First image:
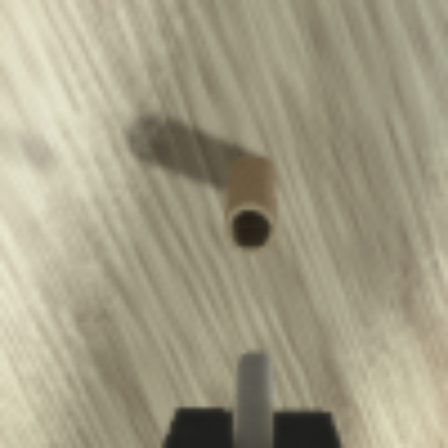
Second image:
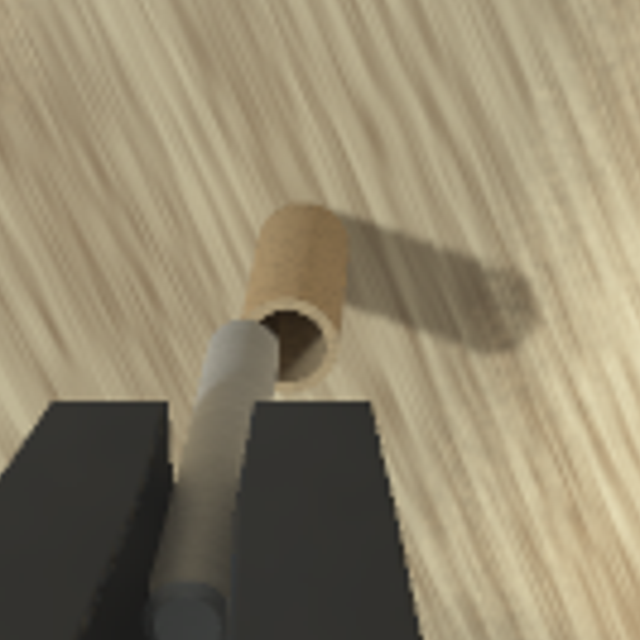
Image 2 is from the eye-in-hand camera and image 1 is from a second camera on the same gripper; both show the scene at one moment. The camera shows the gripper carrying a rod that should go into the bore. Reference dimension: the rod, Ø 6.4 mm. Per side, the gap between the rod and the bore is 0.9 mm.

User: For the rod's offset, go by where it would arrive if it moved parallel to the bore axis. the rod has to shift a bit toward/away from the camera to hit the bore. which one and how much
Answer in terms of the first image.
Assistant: toward, 12.7 mm
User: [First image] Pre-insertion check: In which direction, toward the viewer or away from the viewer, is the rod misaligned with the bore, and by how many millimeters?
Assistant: Away from the viewer, 12.7 mm
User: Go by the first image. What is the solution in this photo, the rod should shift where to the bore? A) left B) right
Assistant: A
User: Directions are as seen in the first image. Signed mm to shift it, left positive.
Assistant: 1.6 mm
